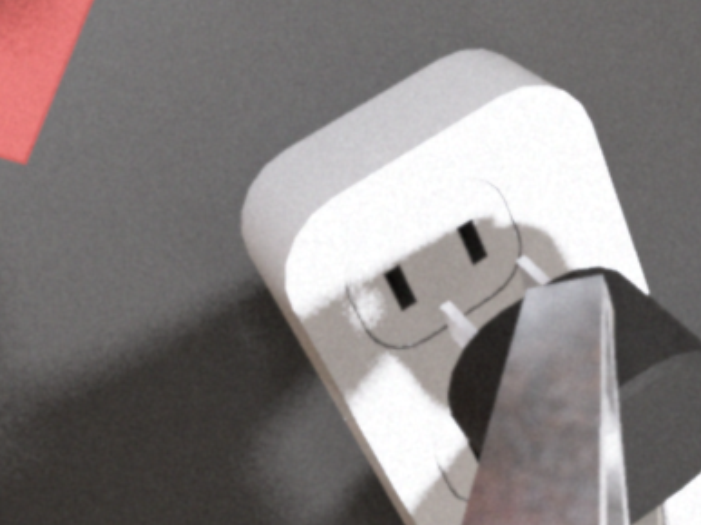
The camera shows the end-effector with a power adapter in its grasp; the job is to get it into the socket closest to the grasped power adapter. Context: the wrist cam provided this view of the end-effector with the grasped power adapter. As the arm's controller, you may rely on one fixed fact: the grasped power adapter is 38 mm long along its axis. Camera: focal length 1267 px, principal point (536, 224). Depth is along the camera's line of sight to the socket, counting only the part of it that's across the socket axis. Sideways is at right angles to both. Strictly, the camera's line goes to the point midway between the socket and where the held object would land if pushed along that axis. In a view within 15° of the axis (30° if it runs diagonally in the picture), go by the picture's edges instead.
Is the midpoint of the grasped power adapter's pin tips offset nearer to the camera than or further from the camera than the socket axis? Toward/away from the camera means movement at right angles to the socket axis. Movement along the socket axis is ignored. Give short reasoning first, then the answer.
Tip at (487, 295), socket at (436, 265)
Gap along the axis ≈ 9.5 mm
Pushed straight in, it lands at (456, 267)
Its miss has a component of 15.7 px further from the camera
Scale that way ≈ 5.35 px/mm
Offset = 15.7 / 5.35 = 2.9 mm
Final answer: further

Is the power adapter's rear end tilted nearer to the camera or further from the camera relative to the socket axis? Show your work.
If it were straight, the power adapter would be seen about 40° from end-on
It's seen about 45° from end-on
Its rear end leans 45 - 40 = 5° further from the camera, so its tip points nearer to the camera
Final answer: further

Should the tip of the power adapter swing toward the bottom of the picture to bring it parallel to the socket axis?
yes
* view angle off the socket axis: 38 degrees
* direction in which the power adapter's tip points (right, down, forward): [-0.53, -0.46, 0.71]
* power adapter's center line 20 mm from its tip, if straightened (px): (560, 361)
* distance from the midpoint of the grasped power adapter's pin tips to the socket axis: 3.4 mm
